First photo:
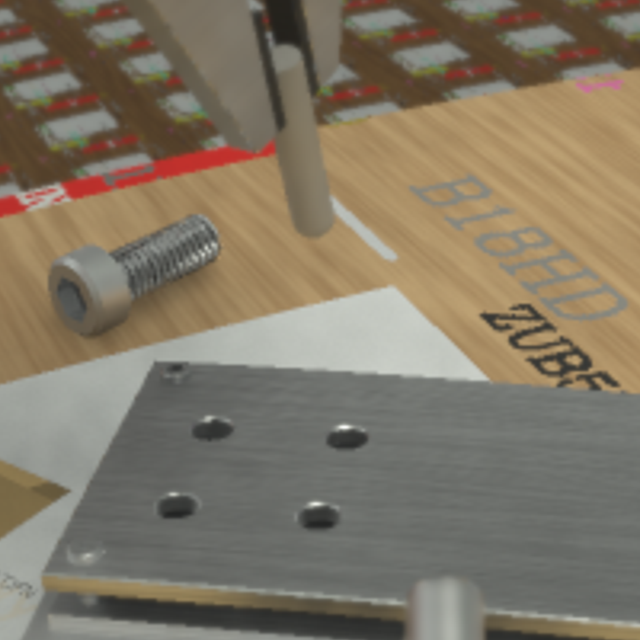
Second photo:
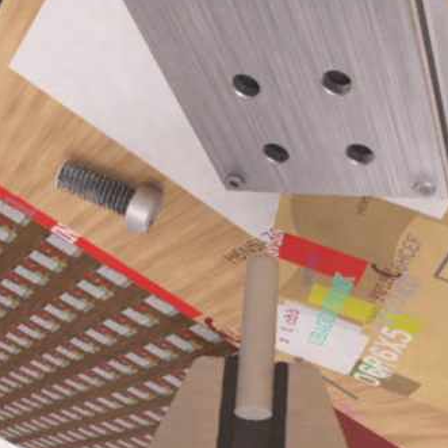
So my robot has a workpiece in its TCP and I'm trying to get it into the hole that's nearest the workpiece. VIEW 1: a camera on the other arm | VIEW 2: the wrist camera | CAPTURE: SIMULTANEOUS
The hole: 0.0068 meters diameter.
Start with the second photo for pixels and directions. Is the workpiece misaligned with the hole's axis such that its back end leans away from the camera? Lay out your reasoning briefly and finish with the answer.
If it were straight, the workpiece would be seen about 60° from end-on
It's seen about 56° from end-on
Its back end leans 60 - 56 = 4° toward the camera, so its tip points away from the camera
Final answer: no
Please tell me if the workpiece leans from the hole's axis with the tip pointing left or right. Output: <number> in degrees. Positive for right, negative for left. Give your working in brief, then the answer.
Tip at (264, 254)
30 mm back along its center line: (253, 411)
If it were straight, that would be at (204, 403)
The difference has a component of 48.3 px right
At about 6.25 px/mm, that's 48.3 / 6.25 = 7.7 mm
Its back end leans asin(7.7 / 30) = 15° that way, so its tip points left
Final answer: -15
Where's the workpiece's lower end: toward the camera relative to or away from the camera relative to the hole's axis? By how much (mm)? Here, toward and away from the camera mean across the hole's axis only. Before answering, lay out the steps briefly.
The second photo: tip at (264, 254), hole at (336, 83)
The first photo: tip at (316, 232), hole at (319, 515)
Let g be the gap along the axis, d the offset away from the second photo's camera, and s the offset to the right in the second photo
s ≈ -0.6 mm
In the second photo it looks 33.2 mm out along the axis: 0.71 g + 0.71 d = 33.2
In the first photo it looks 1.8 mm across the axis (right is positive): -0.71 d - 0.7 s = 1.8
Solving: g = 48.7 mm, d = -1.9 mm
Final answer: 1.9 mm toward
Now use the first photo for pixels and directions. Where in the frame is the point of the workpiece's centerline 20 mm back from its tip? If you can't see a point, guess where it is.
(292, 120)
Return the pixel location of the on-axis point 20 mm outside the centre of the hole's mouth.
(313, 405)
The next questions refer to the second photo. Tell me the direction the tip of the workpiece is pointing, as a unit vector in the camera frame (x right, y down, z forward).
[0.06, -0.81, 0.58]
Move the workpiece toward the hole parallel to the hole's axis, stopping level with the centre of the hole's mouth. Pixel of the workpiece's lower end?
(335, 76)
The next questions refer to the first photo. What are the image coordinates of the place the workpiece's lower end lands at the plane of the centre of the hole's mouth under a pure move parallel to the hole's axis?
(330, 518)
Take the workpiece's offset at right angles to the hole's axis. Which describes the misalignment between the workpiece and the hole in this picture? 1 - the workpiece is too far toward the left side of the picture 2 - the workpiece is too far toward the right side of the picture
2
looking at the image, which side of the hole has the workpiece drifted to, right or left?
right
